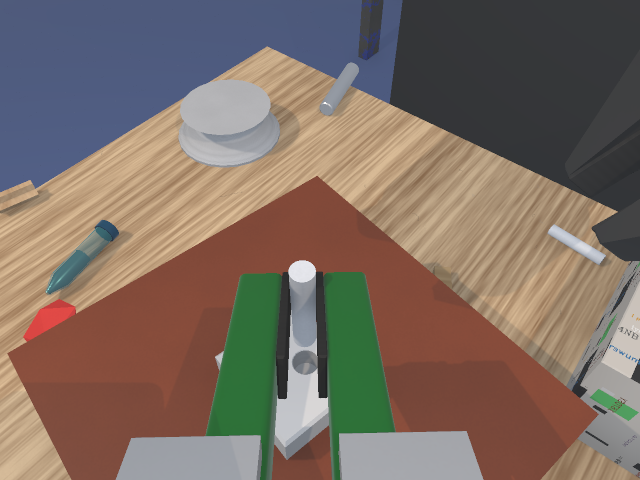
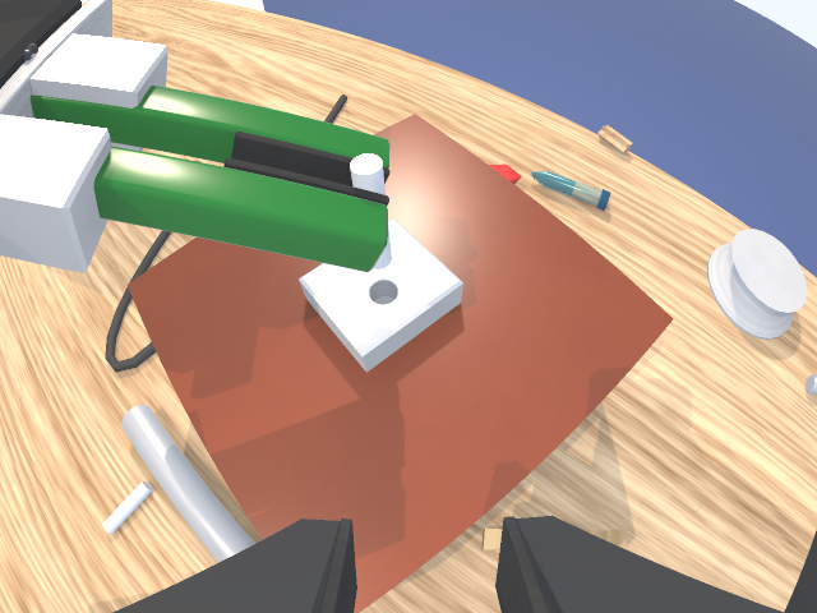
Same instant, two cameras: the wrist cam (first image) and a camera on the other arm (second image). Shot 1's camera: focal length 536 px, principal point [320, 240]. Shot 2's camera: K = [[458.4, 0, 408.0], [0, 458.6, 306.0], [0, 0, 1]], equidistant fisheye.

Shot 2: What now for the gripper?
It's lined up and straight, so slide it straight in.
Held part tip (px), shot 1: [304, 336]
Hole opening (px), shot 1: [305, 361]
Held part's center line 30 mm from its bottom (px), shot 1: [302, 283]
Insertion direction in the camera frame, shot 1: [-0.01, 0.63, 0.77]
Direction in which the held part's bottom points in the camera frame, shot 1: [0.00, 0.63, 0.77]
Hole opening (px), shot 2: [383, 291]
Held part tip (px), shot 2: [378, 258]
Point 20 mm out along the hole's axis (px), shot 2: [378, 253]
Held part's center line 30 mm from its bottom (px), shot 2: [368, 182]
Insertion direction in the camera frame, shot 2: [0.03, 0.51, 0.86]
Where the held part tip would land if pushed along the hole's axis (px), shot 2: [383, 291]
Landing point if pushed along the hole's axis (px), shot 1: [305, 362]
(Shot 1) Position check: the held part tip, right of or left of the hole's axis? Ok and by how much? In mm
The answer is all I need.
Left, 0.1 mm
